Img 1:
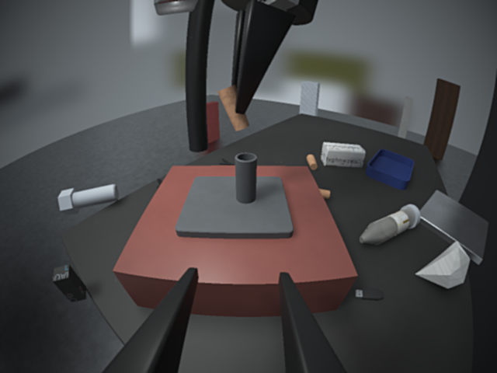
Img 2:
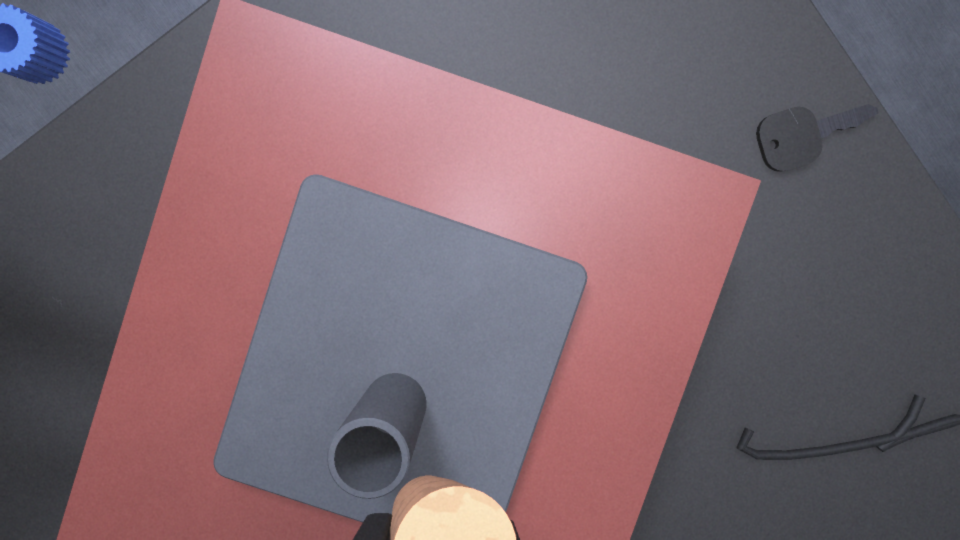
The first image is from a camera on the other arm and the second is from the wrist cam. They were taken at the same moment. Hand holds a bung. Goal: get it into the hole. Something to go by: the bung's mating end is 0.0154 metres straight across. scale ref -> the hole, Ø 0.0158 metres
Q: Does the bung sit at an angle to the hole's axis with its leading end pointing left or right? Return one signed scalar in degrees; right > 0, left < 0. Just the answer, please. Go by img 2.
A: -4
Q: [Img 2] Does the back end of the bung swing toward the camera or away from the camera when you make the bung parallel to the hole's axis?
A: Away
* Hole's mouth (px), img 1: (246, 156)
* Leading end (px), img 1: (242, 127)
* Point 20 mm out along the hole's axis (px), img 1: (246, 135)
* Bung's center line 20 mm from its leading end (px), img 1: (234, 107)
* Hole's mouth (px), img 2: (368, 459)
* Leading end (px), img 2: (427, 512)
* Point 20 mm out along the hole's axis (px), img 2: (348, 499)
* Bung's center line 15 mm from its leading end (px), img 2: (435, 524)
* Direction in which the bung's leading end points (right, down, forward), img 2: [-0.19, 0.27, 0.95]
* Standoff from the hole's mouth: 22.0 mm
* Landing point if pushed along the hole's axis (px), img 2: (435, 466)
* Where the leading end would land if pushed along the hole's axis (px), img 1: (242, 150)
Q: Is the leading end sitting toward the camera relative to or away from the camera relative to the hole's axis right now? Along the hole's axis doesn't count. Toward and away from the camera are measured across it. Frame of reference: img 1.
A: Away
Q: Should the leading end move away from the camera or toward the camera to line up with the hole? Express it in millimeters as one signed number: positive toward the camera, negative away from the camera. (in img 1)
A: 15.5
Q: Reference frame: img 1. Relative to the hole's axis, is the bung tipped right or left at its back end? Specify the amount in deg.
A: 21 deg left
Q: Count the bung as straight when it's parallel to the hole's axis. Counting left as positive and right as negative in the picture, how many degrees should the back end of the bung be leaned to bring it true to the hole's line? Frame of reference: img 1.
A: -21°
